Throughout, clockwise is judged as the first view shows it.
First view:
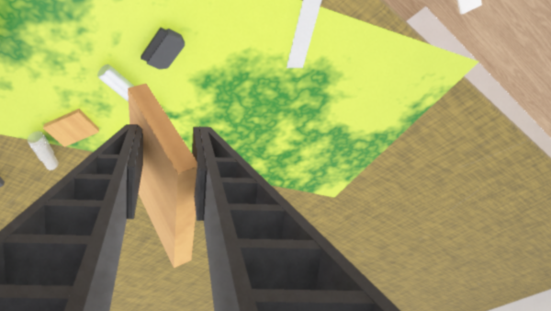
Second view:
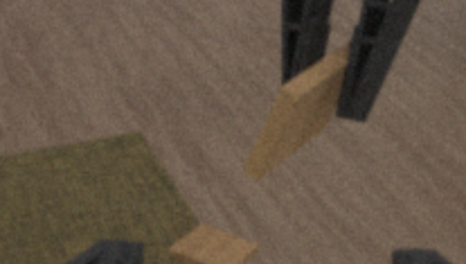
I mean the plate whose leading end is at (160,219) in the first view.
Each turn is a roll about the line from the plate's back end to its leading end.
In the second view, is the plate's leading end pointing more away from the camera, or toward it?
toward
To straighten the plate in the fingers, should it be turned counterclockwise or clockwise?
clockwise
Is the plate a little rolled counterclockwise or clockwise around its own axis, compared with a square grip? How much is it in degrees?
counterclockwise, 26°
